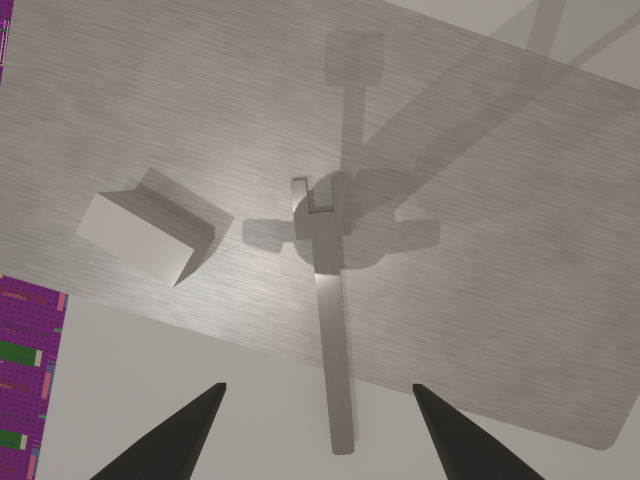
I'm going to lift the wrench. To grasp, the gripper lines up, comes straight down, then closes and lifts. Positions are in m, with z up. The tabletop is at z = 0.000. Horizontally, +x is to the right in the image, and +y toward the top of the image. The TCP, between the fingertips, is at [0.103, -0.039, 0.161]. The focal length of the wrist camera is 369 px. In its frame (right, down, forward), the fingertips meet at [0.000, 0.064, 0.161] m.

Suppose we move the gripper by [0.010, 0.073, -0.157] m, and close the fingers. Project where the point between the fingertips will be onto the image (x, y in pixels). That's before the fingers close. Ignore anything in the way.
[331, 198]

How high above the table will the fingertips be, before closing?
0.004 m

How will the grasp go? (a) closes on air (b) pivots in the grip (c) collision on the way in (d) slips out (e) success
b

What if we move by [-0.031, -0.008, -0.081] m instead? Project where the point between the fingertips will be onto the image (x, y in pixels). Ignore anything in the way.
[272, 329]

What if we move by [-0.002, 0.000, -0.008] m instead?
[314, 376]

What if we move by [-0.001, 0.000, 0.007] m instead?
[317, 396]

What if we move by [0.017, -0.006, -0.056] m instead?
[349, 342]

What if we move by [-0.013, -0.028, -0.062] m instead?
[298, 371]

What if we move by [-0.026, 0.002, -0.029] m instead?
[268, 351]
